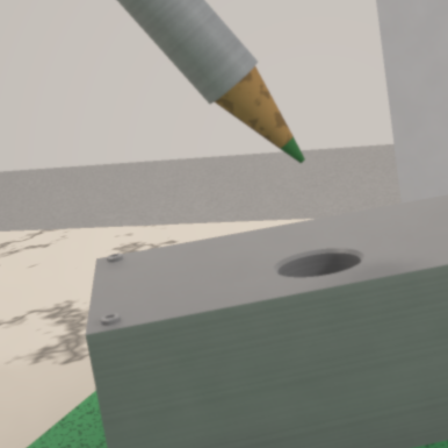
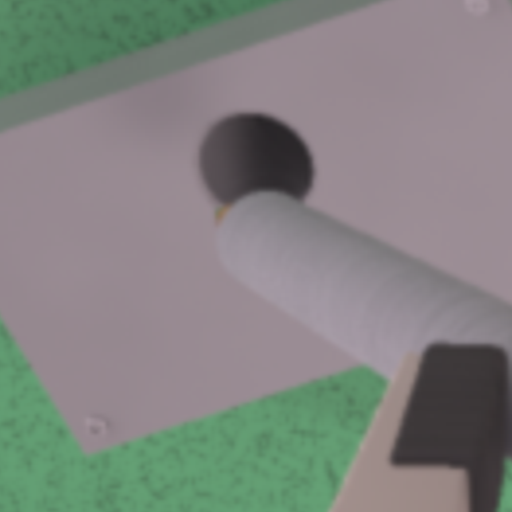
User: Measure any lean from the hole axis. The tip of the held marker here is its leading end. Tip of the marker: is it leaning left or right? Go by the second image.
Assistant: Left.

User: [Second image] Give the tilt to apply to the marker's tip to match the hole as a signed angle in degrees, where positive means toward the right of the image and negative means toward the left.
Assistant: +32°

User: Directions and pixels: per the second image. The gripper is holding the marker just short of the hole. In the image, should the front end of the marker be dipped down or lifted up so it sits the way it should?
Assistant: up

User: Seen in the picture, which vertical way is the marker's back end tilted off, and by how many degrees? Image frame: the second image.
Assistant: Up, 7°
